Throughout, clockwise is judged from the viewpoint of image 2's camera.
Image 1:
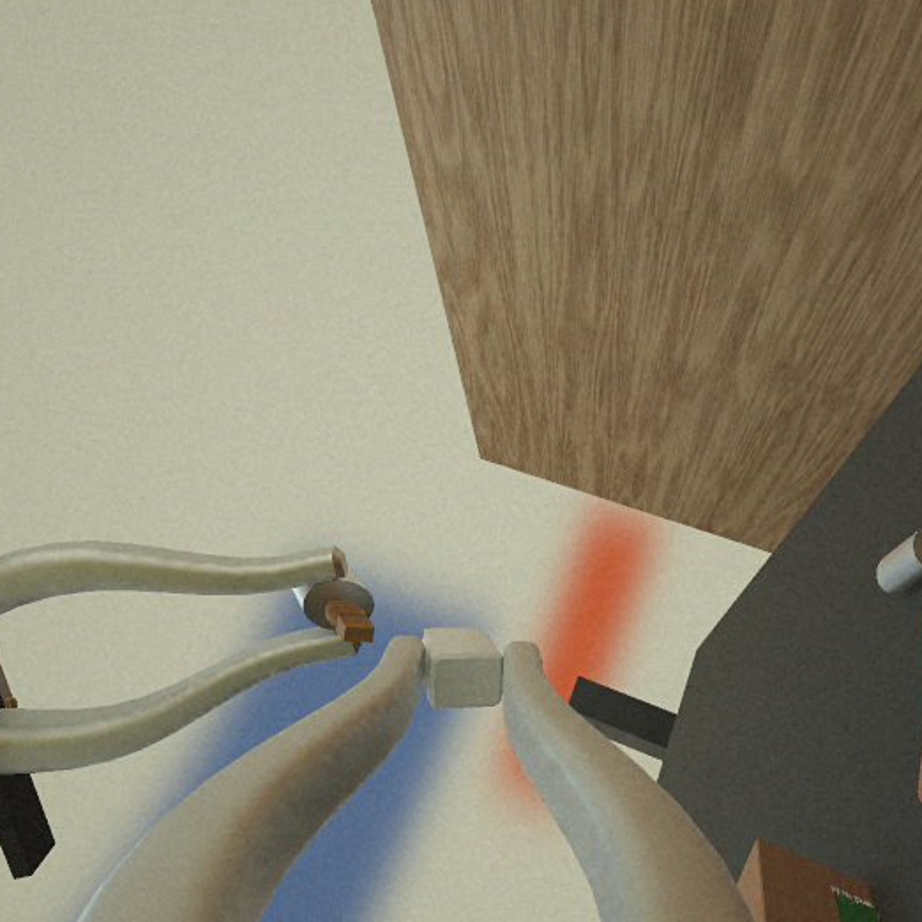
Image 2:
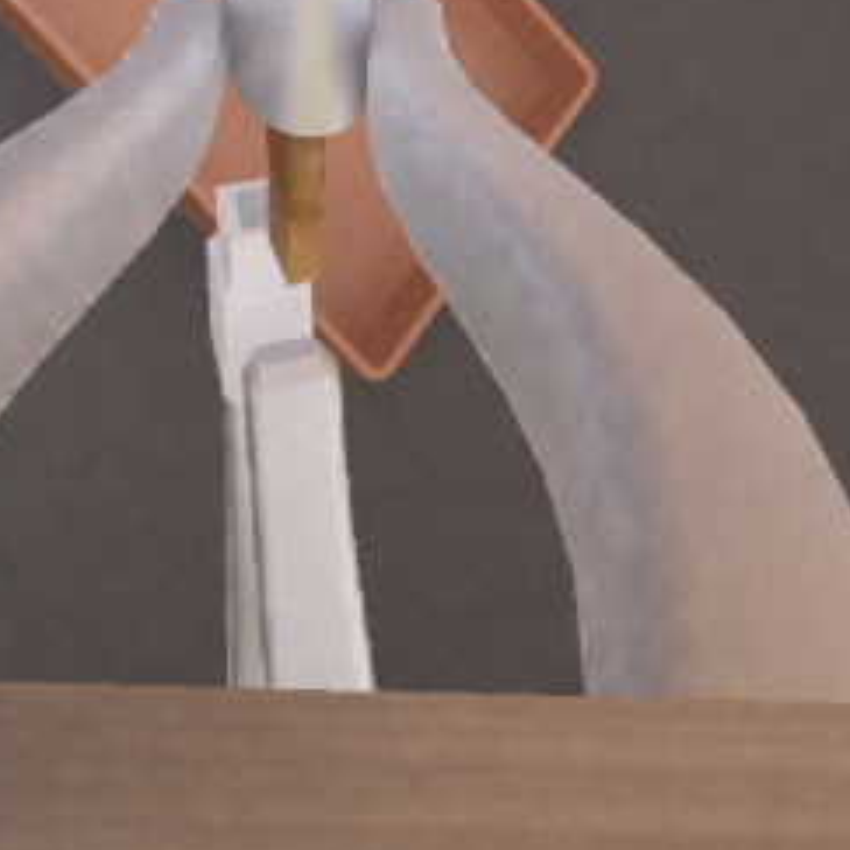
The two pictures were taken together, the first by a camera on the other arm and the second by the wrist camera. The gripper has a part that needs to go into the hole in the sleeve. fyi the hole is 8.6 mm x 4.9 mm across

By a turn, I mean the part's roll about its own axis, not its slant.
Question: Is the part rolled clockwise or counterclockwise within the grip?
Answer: counterclockwise
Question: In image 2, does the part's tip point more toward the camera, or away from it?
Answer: away
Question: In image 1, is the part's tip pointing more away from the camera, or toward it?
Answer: toward
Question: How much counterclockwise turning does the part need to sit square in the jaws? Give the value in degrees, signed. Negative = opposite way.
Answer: -21
